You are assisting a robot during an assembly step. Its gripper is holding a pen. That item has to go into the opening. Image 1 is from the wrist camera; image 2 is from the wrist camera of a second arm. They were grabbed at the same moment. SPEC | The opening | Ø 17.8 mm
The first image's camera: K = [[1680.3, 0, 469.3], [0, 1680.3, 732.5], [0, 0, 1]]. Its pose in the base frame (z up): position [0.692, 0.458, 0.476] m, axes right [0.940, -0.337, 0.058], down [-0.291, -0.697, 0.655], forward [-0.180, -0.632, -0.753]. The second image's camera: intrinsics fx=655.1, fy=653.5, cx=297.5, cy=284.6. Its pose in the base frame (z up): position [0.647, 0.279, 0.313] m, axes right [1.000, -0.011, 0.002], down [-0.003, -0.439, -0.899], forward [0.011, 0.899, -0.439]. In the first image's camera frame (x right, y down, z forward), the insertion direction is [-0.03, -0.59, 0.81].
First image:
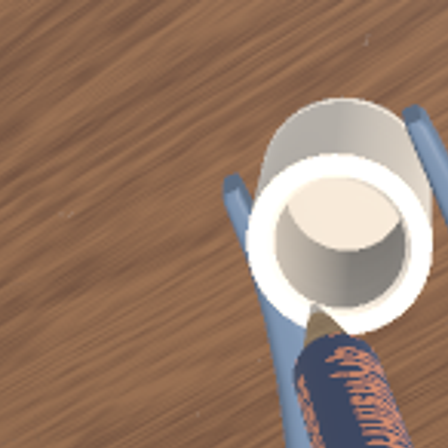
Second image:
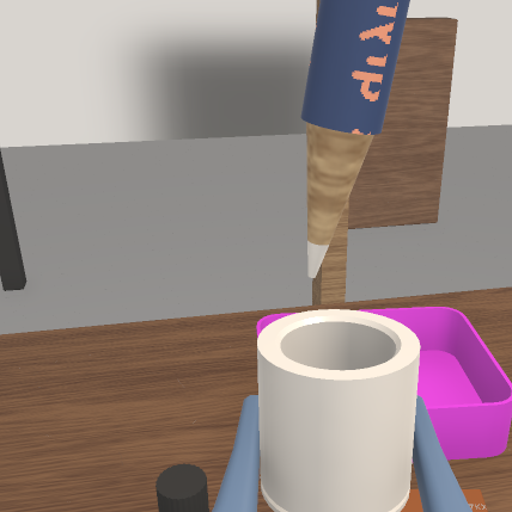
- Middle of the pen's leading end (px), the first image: [314, 307]
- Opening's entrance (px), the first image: [339, 247]
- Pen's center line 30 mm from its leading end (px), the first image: [346, 403]
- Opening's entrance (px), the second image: [338, 340]
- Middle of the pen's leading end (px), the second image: [311, 276]
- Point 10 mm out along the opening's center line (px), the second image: [339, 279]
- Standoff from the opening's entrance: 11.4 mm
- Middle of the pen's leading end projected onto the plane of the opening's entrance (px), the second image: [311, 348]
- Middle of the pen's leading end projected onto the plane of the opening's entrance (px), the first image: [318, 275]

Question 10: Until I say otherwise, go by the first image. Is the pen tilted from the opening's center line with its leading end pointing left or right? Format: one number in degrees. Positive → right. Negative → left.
-10

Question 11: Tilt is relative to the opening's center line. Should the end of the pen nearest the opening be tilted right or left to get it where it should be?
right

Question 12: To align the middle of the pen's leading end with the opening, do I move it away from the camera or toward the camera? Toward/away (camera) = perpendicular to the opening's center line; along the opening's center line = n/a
Toward

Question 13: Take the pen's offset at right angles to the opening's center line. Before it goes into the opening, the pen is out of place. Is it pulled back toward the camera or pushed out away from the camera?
Pushed out

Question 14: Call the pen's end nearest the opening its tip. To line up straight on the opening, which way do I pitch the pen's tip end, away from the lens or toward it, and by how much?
Toward the lens, 2°

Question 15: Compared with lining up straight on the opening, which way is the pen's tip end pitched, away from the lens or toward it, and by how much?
Away from the lens, 2°
